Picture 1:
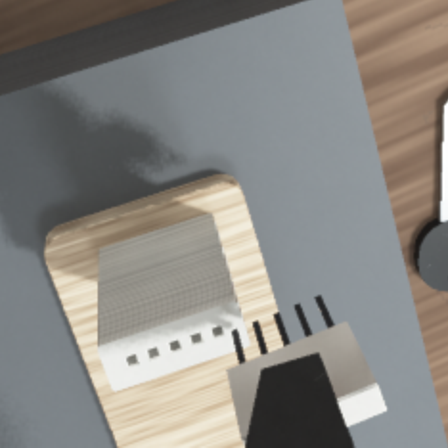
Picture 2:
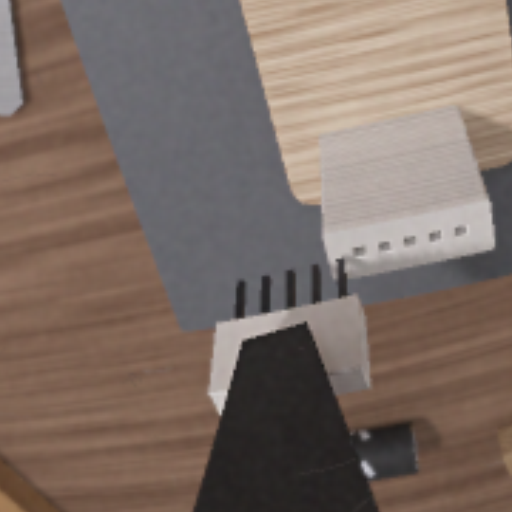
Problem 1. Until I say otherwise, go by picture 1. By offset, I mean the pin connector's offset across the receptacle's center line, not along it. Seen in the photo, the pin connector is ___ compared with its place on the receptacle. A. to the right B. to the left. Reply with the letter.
A
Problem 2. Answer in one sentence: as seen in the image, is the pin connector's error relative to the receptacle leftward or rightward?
Its error is rightward.
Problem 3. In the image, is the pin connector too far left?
No
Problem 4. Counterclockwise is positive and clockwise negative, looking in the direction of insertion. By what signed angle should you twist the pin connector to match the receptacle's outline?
-4°
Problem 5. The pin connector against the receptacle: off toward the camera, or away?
toward the camera
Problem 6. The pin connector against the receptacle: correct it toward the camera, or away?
away
